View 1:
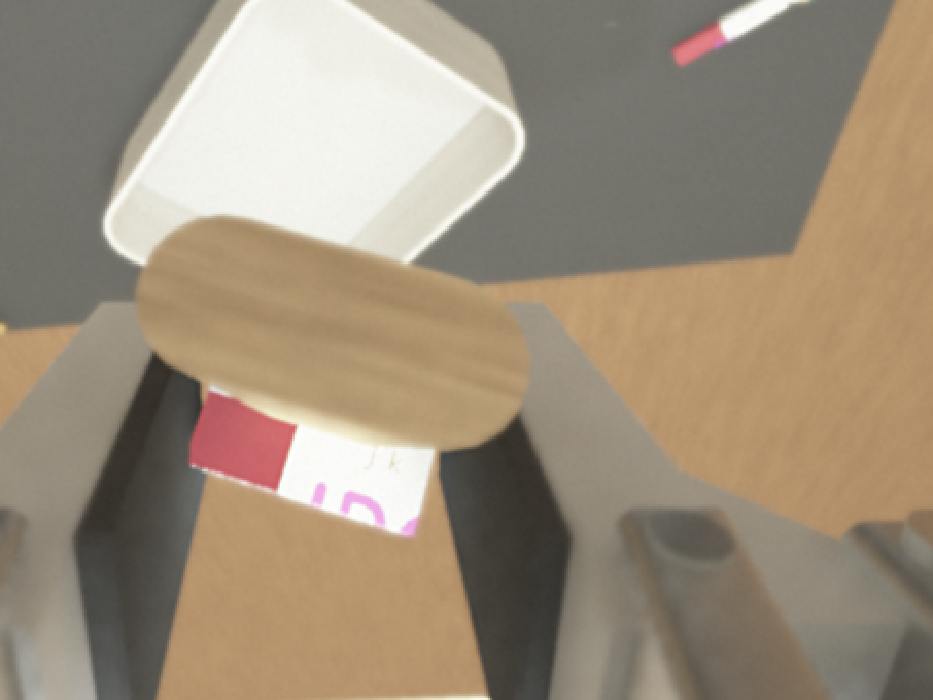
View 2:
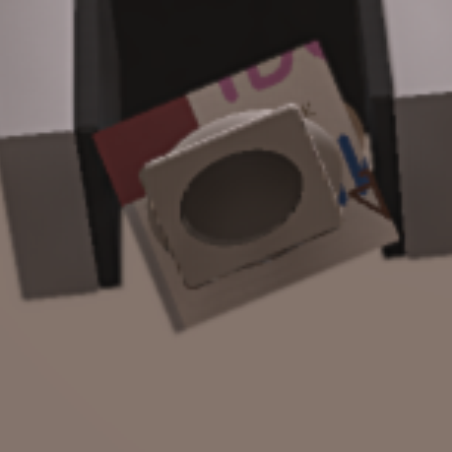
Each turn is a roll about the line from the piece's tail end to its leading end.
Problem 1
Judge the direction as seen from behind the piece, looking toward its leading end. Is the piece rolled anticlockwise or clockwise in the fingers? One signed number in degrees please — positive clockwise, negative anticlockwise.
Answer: 17

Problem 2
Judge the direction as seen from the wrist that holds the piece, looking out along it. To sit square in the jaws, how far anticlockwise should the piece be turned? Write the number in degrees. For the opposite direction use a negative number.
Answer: 17

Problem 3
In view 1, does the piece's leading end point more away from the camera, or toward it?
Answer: Away

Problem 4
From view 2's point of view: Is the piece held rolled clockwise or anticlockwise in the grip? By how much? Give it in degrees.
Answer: 17 degrees anticlockwise

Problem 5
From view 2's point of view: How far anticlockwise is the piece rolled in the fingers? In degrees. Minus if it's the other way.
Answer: 17
